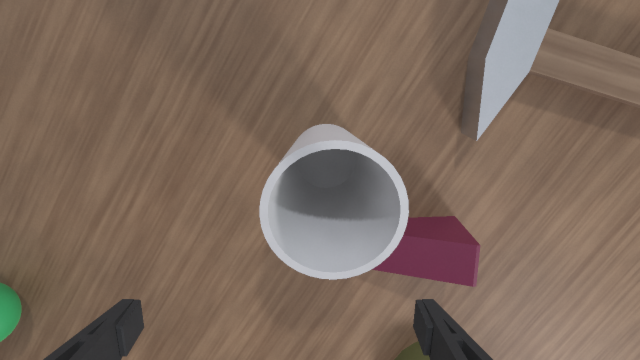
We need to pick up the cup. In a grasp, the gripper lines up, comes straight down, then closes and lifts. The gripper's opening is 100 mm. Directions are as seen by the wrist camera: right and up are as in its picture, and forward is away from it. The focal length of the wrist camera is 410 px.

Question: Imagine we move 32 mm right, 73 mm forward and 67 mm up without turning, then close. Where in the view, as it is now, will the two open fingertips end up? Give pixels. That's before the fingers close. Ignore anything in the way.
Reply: [259, 146] and [441, 148]

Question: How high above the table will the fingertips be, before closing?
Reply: 33 mm

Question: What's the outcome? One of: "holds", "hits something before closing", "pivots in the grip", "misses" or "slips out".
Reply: holds
